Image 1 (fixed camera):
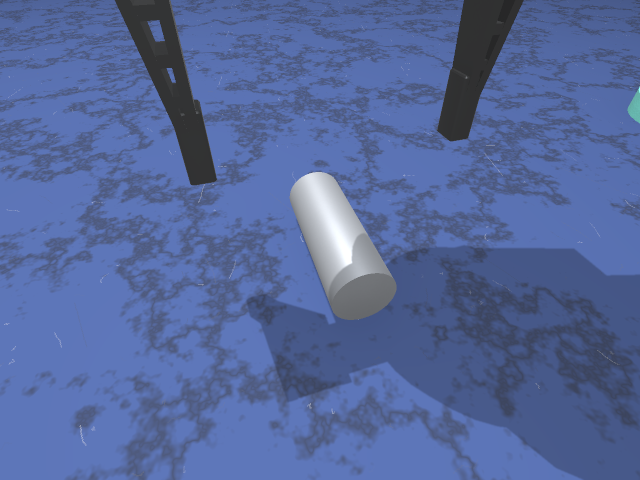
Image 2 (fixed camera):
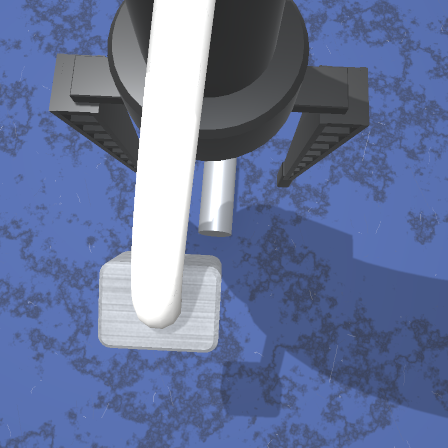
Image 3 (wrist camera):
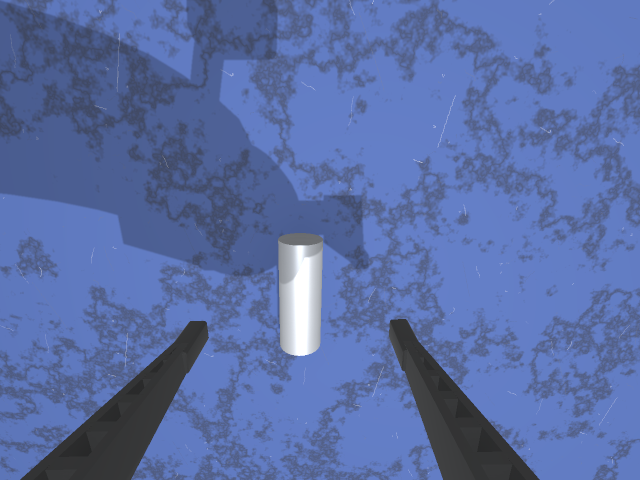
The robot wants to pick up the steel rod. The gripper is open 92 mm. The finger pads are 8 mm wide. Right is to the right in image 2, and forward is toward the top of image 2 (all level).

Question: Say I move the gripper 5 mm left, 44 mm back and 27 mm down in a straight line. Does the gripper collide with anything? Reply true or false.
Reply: false
